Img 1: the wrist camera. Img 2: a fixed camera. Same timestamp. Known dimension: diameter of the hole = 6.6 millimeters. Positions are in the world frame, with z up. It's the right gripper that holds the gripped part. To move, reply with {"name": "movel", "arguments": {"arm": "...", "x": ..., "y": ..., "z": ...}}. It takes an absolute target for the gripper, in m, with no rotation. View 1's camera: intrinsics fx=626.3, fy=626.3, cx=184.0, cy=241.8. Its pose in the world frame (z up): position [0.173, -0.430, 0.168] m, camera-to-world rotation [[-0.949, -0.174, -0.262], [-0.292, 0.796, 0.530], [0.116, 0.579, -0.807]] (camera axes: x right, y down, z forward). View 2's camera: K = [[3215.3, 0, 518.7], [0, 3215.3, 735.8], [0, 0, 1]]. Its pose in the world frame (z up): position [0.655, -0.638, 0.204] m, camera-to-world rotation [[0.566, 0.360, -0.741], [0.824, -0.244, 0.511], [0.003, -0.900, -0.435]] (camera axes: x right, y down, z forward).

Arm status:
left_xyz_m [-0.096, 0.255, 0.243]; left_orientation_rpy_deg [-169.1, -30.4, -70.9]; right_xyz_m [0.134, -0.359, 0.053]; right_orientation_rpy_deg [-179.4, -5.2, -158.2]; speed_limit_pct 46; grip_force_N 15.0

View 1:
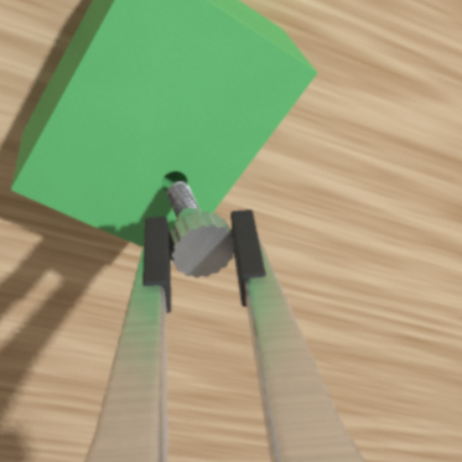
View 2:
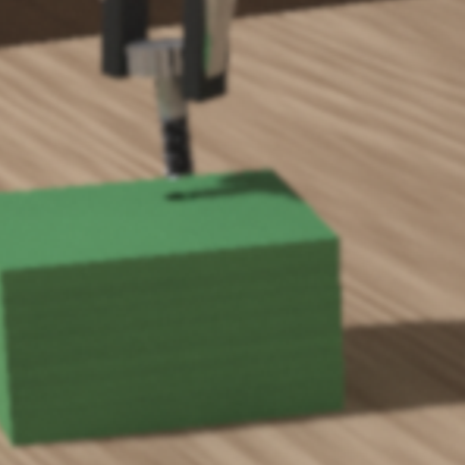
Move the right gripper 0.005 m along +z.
{"name": "movel", "arguments": {"arm": "right", "x": 0.134, "y": -0.359, "z": 0.058}}
